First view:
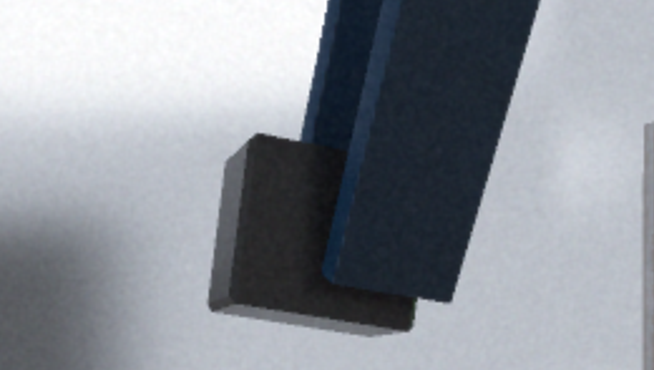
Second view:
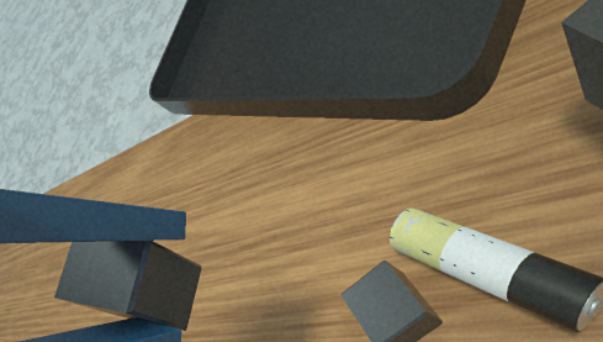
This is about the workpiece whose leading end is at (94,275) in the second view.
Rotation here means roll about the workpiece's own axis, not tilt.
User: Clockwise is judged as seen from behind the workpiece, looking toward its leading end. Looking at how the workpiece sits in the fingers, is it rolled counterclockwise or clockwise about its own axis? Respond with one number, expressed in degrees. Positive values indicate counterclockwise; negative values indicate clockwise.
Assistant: -19

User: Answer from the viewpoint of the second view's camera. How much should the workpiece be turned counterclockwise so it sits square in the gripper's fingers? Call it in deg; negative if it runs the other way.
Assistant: 19

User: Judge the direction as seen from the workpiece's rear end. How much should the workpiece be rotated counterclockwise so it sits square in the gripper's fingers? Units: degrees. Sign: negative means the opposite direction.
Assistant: 19
